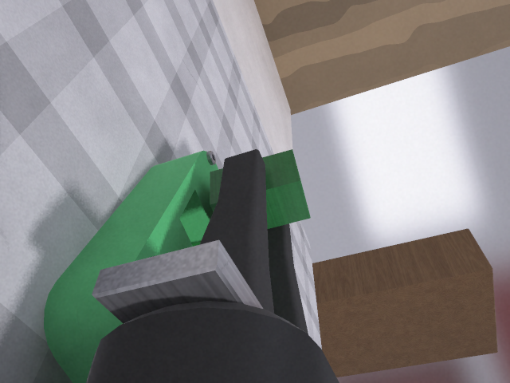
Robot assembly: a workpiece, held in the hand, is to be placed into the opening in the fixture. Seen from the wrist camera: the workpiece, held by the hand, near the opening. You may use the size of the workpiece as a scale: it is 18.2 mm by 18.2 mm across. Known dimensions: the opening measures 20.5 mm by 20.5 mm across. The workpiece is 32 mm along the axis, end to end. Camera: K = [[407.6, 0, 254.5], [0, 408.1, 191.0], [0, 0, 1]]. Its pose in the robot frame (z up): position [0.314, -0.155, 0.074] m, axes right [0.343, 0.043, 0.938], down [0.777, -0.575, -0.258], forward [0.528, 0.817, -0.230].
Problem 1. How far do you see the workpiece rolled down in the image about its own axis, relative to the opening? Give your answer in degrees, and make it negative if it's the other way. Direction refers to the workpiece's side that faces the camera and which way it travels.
17

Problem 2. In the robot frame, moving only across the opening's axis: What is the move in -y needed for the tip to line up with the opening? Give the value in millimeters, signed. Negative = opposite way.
15.7

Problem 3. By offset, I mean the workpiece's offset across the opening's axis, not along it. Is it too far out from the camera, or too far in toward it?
Too far out from the camera, 14.7 mm.

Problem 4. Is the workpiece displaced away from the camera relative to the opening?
Yes

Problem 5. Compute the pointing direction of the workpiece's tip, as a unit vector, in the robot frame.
[-0.07, -0.09, -0.99]

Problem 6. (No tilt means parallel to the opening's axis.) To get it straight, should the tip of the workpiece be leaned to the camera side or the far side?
Lean it 7° to the far side.

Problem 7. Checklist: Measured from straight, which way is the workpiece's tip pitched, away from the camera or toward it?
The tip is pitched 7° toward the camera.

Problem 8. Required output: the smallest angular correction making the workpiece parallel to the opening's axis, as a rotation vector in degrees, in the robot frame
[5, -4, 0]

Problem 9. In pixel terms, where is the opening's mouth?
[199, 228]

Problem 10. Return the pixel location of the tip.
[218, 205]

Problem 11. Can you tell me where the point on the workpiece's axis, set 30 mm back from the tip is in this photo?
[296, 184]

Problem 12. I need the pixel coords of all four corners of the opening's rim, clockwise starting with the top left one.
[195, 189], [216, 237], [205, 271], [179, 218]

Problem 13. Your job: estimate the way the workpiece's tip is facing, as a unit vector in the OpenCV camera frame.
[-0.96, 0.25, 0.11]

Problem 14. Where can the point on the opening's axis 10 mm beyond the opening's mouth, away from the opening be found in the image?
[227, 221]

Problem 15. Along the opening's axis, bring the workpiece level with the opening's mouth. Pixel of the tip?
[209, 207]
